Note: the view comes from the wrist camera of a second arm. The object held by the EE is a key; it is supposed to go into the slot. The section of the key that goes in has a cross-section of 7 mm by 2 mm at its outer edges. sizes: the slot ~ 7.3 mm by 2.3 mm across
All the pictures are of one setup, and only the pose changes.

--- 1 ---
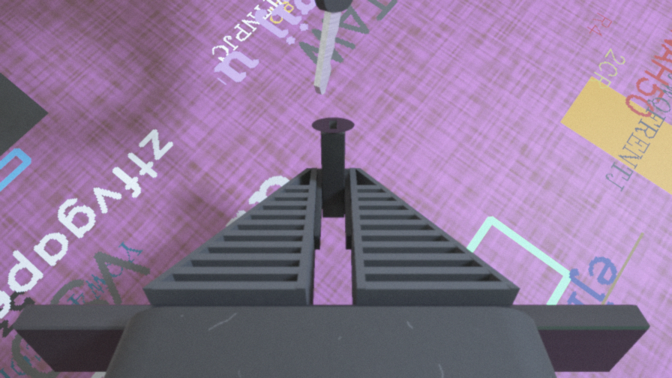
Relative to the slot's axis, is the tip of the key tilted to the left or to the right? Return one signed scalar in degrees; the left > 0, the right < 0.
10
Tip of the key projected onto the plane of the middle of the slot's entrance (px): [320, 116]

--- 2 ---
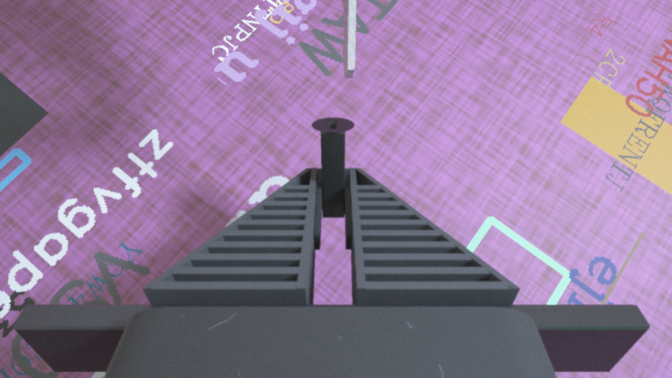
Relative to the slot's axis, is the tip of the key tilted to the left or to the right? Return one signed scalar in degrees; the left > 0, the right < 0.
0
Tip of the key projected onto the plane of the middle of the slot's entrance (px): [347, 124]

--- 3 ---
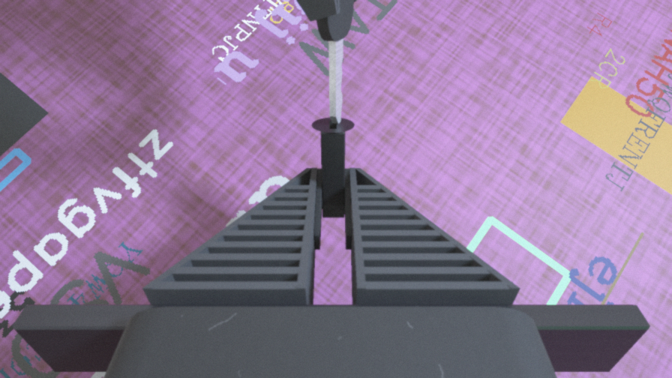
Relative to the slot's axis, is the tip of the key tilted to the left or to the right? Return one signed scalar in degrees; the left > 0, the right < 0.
0
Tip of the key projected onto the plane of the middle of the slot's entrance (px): [336, 123]

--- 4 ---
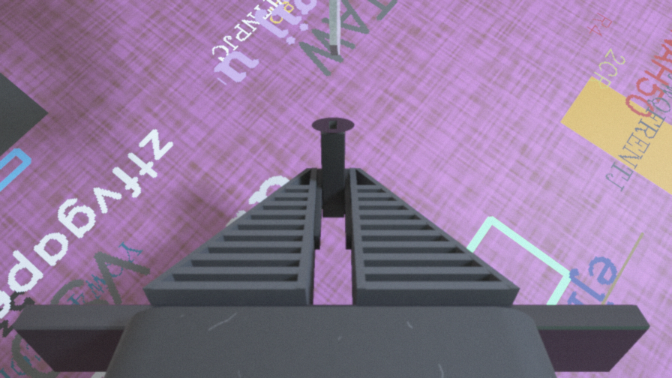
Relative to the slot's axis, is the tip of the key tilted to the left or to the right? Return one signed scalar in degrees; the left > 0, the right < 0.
0
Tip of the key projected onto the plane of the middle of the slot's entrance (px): [335, 130]

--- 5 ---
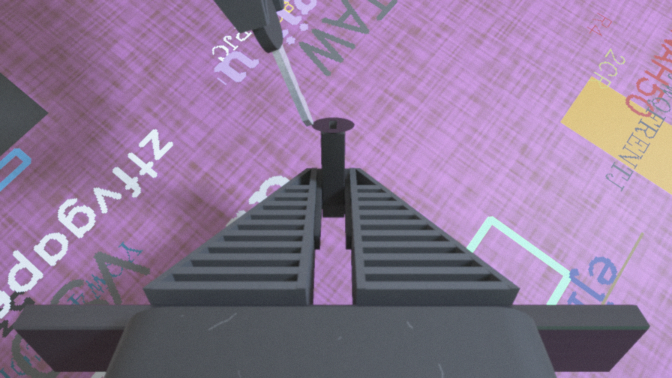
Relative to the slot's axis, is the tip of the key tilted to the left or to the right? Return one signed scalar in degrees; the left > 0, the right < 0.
-20
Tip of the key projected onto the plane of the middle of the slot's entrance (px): [310, 125]

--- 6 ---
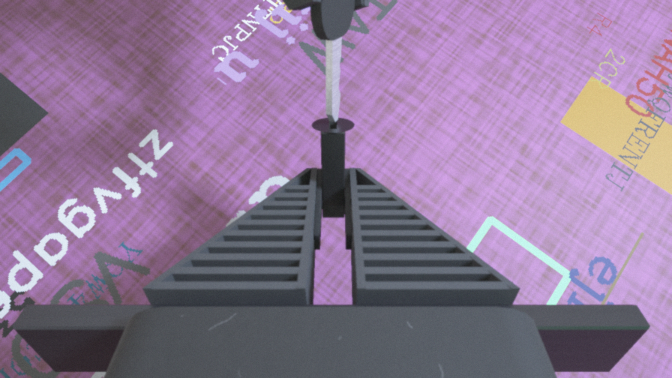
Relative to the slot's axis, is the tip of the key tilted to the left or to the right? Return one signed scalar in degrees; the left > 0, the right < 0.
1
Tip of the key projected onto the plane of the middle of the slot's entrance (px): [333, 123]

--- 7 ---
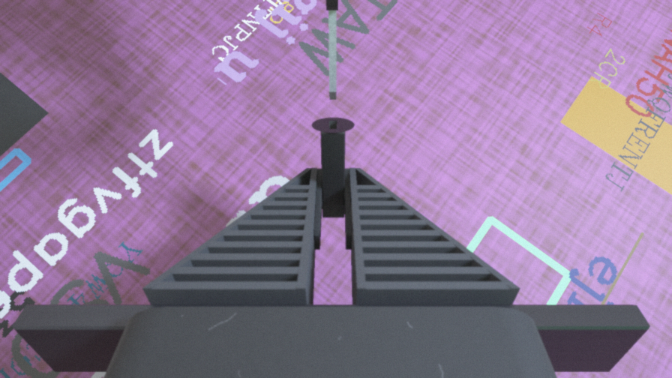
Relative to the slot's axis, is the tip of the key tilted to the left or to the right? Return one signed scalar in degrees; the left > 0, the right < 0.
0
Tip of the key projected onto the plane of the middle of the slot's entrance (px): [333, 124]

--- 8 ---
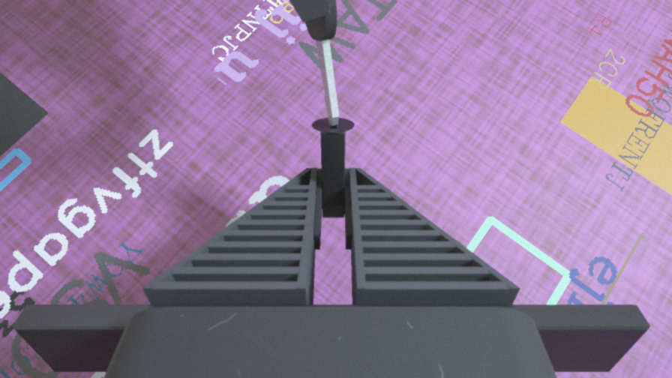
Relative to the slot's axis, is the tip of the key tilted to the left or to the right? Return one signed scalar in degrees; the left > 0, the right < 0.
-7
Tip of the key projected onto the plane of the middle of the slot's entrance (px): [333, 126]
